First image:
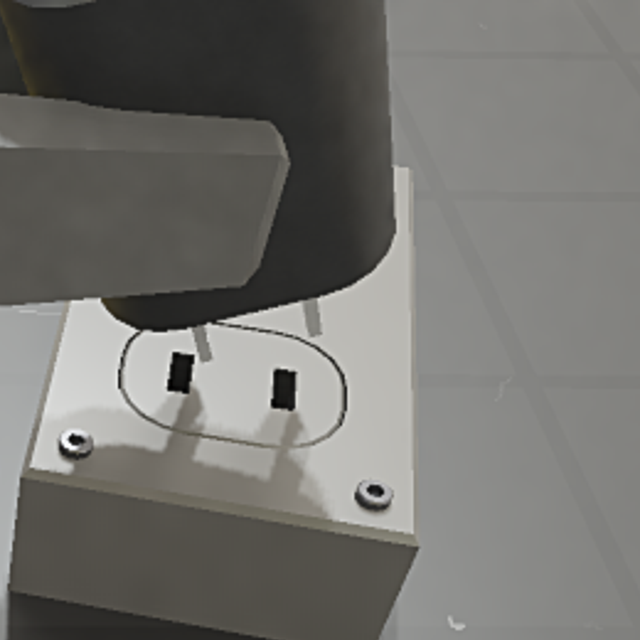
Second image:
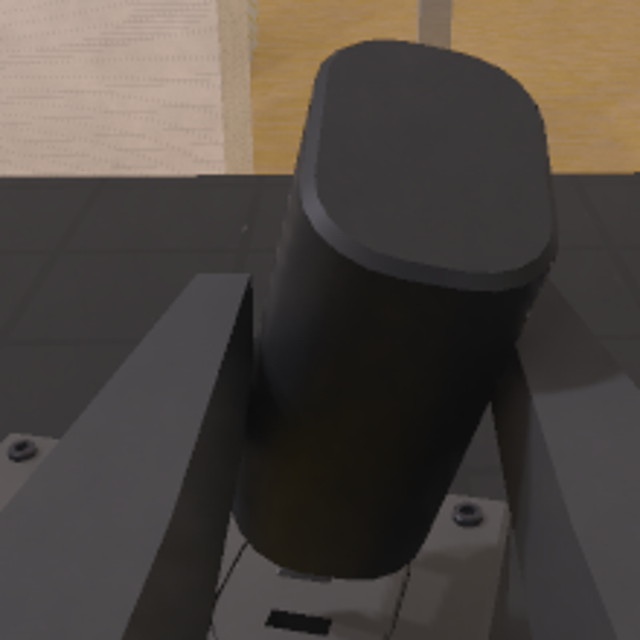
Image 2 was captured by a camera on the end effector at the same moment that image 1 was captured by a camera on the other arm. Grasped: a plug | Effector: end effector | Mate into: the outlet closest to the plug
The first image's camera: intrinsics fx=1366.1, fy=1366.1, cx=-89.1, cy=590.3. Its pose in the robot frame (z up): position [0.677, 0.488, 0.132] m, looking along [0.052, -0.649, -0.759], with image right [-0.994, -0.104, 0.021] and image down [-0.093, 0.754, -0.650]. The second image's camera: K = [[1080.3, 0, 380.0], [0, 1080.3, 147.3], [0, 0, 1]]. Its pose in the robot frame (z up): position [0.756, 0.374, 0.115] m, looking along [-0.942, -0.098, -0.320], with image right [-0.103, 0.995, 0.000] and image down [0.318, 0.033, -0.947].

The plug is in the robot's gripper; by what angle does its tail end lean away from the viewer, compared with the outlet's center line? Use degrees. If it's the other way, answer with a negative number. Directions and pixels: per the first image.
-19
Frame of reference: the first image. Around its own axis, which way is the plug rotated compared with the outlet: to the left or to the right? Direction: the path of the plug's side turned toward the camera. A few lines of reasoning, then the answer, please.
Across its tip, its midline runs from (197, 344) to (317, 315)
Matched to the outlet, that would run from (197, 333) to (318, 326)
So it's rolled about 13° to the right
=> right
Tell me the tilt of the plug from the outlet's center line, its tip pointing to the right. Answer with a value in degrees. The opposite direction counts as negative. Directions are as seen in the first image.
15
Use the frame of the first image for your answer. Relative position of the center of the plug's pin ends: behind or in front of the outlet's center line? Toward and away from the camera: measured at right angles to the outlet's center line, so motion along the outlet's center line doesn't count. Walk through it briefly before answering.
The first image: tip at (256, 330), outlet at (232, 380)
The second image: tip at (308, 527), outlet at (313, 585)
Let g be the gap along the axis, d the offset away from the first image's camera, and s the offset to the right in the first image
s ≈ 1.3 mm
In the first image it looks 6.4 mm out along the axis: 0.78 g + 0.63 d = 6.4
In the second image it looks -0.5 mm across the axis (right is positive): -0.92 d + 0.38 s = -0.5
Solving: g = 7.3 mm, d = 1.1 mm
=> behind
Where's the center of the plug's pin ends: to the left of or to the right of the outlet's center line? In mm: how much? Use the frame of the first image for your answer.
1.3 mm right
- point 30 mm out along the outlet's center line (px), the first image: (288, 165)
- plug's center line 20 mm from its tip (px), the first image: (235, 219)
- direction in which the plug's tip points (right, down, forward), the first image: [0.33, 0.43, 0.84]
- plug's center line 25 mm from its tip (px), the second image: (348, 404)
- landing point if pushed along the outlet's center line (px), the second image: (309, 577)
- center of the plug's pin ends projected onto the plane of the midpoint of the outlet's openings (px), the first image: (244, 377)
